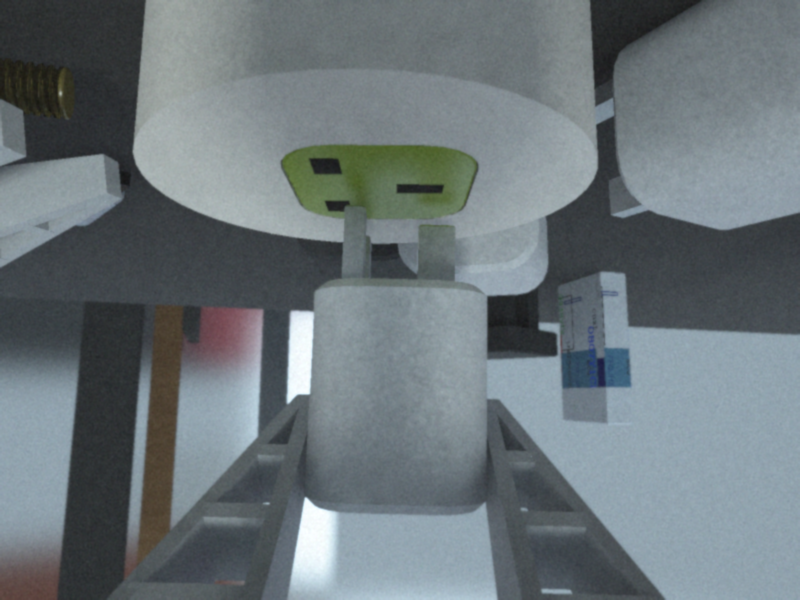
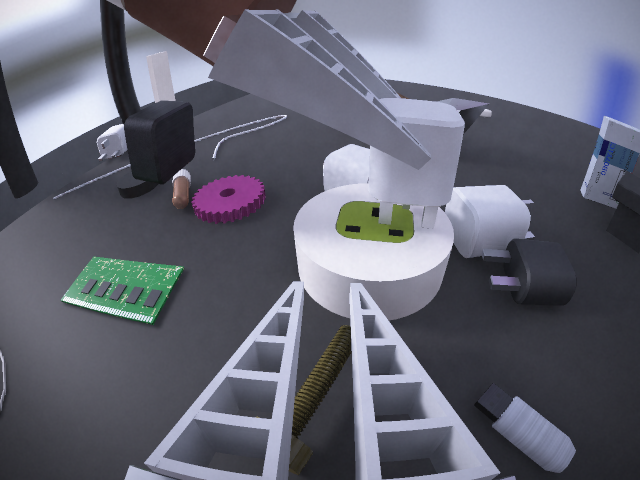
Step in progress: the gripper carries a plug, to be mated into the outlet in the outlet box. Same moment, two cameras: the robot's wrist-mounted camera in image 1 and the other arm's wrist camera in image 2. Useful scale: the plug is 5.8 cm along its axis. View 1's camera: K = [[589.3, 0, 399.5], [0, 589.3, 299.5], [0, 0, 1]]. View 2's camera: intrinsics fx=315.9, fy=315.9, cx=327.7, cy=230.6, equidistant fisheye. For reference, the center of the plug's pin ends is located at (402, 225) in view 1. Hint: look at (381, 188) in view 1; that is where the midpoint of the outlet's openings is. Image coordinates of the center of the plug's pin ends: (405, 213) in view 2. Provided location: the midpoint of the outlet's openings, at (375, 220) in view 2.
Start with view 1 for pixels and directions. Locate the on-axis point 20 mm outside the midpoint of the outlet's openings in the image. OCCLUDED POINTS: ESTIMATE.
(380, 289)

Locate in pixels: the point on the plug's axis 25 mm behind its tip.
(399, 338)

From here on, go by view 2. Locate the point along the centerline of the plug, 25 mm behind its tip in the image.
(411, 172)

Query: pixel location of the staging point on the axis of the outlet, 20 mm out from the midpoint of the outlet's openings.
(378, 186)

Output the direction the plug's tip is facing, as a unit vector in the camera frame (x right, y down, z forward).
[0.03, 0.78, 0.62]

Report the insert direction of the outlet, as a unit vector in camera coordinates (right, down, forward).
[0.03, 0.79, 0.61]

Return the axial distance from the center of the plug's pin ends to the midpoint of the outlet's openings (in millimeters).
2.8

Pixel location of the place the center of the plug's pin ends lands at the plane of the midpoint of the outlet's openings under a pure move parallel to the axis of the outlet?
(405, 218)

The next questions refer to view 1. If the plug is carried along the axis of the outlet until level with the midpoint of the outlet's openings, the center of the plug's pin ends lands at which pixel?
(402, 213)

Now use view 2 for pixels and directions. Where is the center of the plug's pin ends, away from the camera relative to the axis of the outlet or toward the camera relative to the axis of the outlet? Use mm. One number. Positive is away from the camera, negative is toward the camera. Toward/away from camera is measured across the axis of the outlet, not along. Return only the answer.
4.8

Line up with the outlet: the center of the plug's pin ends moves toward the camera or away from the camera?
toward

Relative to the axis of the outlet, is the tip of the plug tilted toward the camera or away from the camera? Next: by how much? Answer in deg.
1° away

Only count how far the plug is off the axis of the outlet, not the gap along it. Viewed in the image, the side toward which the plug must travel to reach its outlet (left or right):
Left

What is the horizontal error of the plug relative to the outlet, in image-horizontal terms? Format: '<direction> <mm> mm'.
right 15.6 mm

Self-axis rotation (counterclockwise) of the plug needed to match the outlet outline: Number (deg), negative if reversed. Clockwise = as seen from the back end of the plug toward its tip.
0

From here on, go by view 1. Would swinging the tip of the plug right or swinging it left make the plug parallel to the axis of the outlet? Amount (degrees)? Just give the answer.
1° left

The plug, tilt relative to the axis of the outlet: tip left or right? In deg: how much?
1° right
